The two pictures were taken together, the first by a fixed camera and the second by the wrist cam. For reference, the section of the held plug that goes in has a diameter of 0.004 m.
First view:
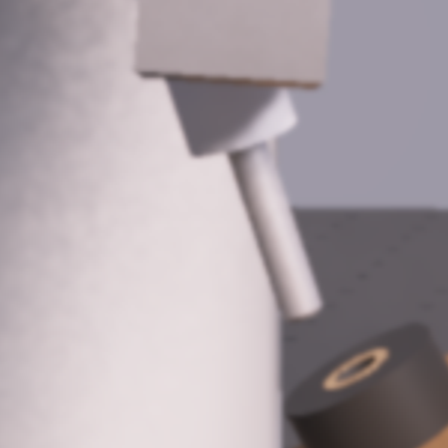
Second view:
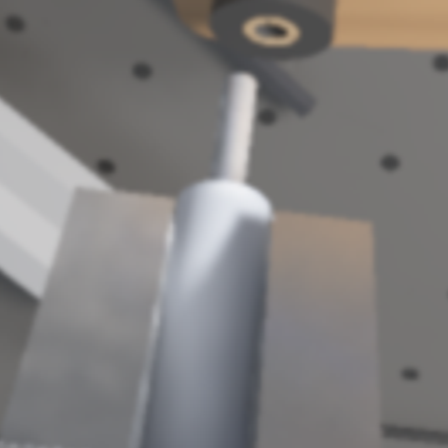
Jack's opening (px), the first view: [356, 369]
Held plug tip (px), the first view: [303, 316]
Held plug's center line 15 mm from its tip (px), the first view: [252, 167]
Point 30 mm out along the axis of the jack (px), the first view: [198, 92]
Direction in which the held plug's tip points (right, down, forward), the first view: [0.31, 0.94, 0.15]
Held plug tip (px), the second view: [239, 79]
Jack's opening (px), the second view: [271, 31]
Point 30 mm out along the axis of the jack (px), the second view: [245, 266]
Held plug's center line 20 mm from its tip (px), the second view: [221, 222]
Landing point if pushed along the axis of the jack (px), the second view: [245, 36]
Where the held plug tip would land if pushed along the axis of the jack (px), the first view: [334, 371]
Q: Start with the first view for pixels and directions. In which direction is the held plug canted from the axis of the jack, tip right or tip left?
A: Left
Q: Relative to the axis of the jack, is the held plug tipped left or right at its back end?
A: Right
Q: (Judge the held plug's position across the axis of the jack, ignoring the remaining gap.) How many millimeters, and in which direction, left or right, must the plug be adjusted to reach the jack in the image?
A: 1.9 mm, right
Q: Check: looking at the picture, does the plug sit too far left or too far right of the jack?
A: Too far left
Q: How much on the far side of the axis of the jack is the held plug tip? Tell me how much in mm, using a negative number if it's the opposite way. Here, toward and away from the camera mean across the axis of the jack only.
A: +3.3
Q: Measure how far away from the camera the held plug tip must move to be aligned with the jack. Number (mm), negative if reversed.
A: -3.3
